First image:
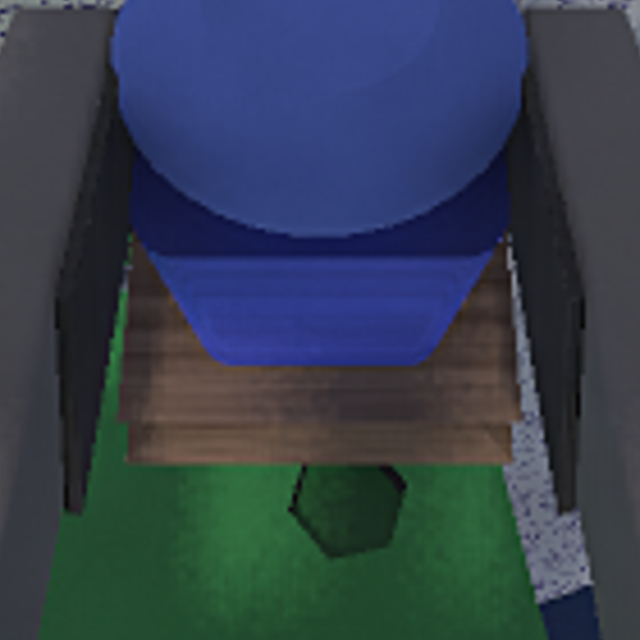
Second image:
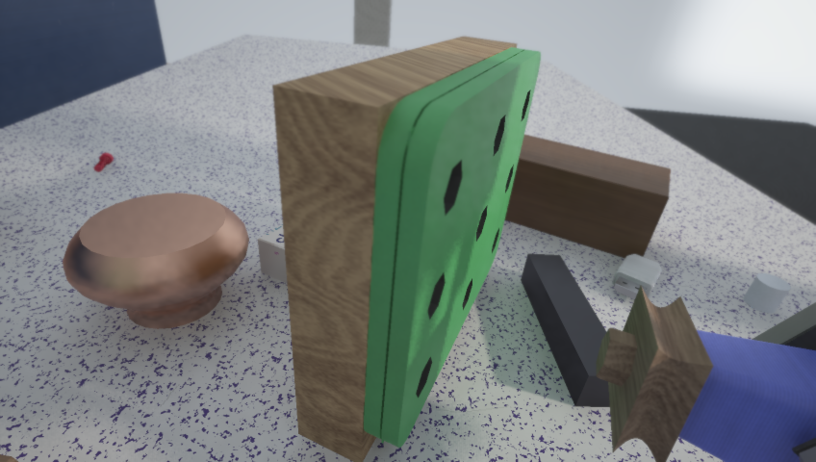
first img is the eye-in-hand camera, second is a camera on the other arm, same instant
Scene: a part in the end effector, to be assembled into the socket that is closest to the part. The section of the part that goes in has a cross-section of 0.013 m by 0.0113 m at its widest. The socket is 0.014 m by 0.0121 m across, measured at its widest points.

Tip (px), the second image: (602, 351)
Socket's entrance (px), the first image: (348, 496)
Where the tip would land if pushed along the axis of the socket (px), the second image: (439, 295)
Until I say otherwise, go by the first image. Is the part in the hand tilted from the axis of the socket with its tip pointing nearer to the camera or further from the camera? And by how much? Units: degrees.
0.0°
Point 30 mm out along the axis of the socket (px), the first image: (351, 399)
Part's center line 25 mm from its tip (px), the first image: (320, 213)
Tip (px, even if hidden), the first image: (320, 330)
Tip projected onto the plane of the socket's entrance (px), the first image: (320, 483)
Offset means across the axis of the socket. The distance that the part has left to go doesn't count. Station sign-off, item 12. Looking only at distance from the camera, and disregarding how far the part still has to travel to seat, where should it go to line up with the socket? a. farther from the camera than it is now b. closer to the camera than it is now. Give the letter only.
b
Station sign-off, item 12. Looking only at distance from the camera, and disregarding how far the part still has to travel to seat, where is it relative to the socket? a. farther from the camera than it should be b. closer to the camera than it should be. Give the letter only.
a
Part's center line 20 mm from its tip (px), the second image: (691, 382)
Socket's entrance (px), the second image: (436, 296)
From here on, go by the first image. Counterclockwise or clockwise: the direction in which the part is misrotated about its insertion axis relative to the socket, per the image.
clockwise
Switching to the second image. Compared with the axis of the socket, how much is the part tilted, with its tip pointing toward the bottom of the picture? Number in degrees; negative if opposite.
0.0
